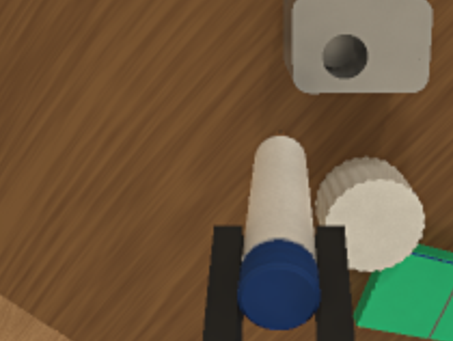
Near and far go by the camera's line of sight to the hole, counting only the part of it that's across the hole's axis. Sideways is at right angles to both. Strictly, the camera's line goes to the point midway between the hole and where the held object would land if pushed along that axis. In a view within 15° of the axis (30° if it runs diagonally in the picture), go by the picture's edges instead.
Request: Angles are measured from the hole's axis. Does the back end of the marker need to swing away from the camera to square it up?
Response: Yes
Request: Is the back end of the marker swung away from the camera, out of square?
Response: No
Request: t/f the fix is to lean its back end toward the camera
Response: false
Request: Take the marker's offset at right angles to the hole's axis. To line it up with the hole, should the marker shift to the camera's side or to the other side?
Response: the camera's side
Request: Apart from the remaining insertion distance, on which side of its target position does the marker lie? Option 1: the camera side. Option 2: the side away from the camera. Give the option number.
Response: 2
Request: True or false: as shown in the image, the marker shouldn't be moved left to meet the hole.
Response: True
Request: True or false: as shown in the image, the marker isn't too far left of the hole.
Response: False
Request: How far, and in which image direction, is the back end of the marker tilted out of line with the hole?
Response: 4° to the left
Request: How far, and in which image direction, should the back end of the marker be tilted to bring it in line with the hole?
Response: 4° to the right
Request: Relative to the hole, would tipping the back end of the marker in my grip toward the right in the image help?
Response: Yes
